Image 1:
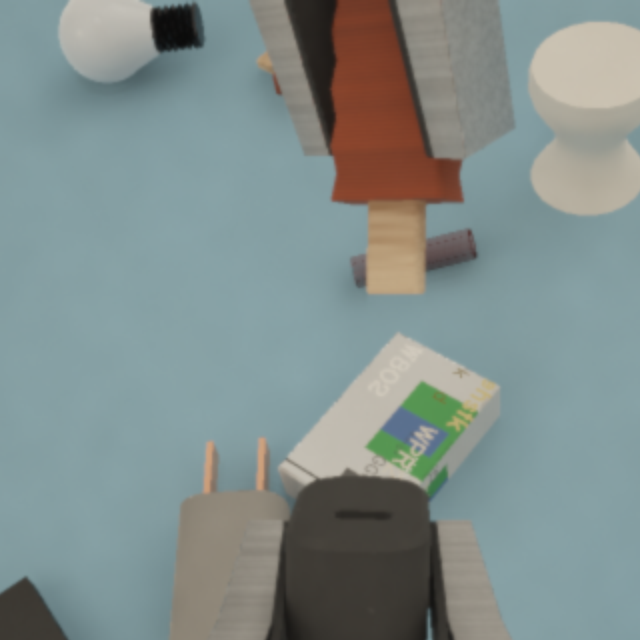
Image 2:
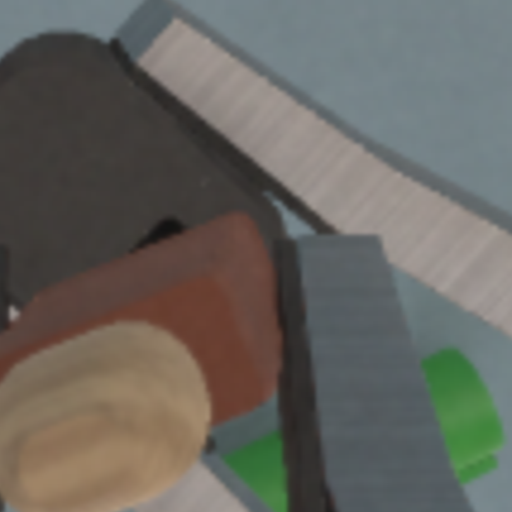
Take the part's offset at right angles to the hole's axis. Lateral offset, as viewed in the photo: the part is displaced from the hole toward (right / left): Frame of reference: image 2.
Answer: Right
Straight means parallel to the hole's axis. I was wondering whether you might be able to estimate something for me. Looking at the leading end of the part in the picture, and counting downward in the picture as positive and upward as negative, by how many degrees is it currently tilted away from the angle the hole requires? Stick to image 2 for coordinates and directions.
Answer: +4.0°
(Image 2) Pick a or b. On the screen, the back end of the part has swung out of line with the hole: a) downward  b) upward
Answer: b
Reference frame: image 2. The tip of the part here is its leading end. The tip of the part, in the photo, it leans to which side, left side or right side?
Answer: right
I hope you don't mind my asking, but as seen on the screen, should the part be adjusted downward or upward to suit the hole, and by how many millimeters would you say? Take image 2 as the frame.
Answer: Downward, 4 mm
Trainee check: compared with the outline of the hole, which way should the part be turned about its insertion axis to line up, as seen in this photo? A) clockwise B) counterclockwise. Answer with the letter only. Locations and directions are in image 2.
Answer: B
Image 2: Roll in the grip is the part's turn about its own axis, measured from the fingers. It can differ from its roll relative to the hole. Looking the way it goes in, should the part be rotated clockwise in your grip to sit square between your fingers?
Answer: Yes
